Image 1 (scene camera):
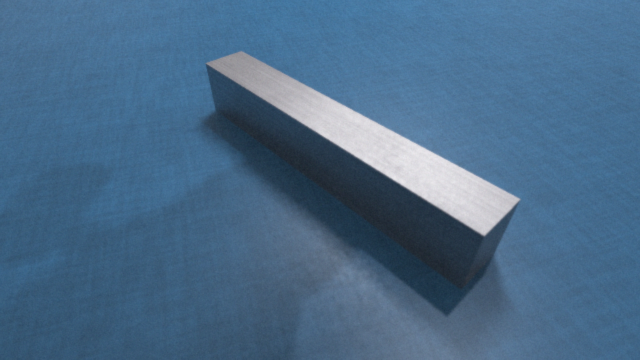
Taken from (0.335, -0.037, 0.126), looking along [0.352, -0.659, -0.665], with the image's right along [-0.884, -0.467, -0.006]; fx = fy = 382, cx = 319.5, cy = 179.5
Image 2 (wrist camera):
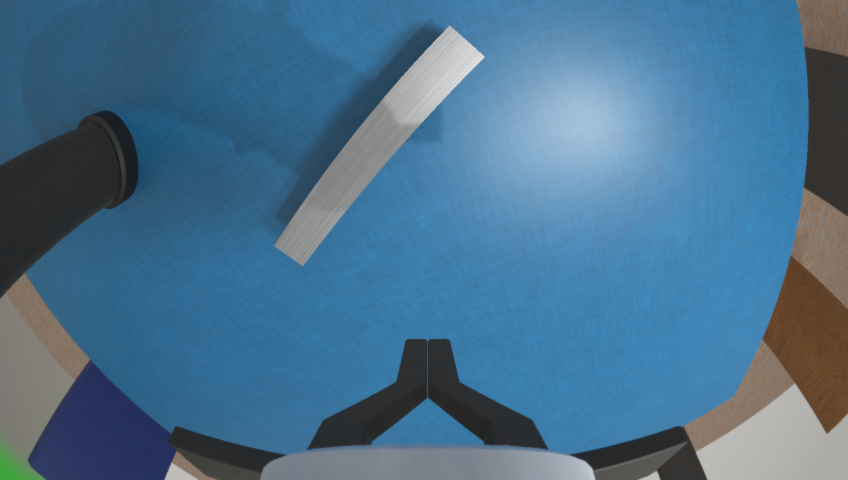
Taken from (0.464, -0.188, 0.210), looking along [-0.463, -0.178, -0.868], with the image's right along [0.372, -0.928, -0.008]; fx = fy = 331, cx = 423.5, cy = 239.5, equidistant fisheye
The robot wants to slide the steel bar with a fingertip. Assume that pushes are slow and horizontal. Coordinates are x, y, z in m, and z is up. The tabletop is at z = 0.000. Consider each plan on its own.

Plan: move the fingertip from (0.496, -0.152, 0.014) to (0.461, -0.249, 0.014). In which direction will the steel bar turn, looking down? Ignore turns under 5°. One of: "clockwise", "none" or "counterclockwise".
clockwise

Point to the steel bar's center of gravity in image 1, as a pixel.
(325, 142)

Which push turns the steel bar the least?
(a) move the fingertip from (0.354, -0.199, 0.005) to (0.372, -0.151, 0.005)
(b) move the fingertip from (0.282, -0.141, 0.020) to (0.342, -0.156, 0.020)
(b)

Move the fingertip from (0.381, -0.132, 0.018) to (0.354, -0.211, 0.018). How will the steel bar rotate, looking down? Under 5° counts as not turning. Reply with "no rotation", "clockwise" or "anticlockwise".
anticlockwise

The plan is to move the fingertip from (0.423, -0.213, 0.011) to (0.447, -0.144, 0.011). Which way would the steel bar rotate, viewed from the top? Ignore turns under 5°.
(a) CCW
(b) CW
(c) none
a
